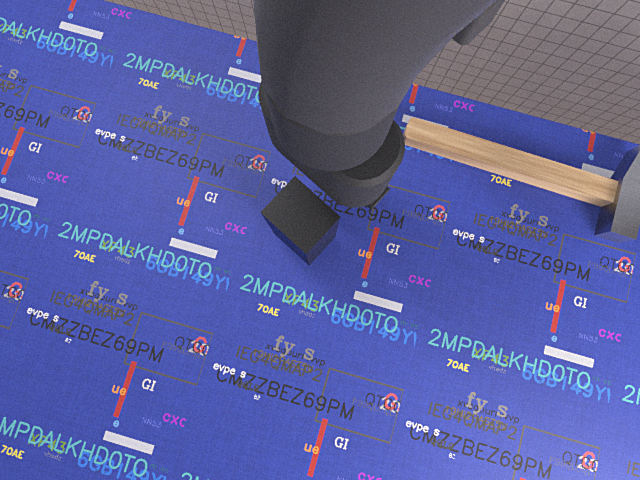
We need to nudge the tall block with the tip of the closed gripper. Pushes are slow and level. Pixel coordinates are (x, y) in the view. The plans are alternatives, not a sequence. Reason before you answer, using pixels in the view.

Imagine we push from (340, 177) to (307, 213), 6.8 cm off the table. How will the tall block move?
Center of mass: (302, 226)
The push is 6.8 cm up, and the edge of the base is 1.6 cm past the center of mass.
Tipping takes table friction over about 0.2, and most tables have more.
Answer: It starts to tip over.

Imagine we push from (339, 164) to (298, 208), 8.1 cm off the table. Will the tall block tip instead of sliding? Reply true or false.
Center of mass: (302, 226)
The push is 8.1 cm up, and the edge of the base is 1.6 cm past the center of mass.
Tipping takes table friction over about 0.2, and most tables have more.
Answer: true
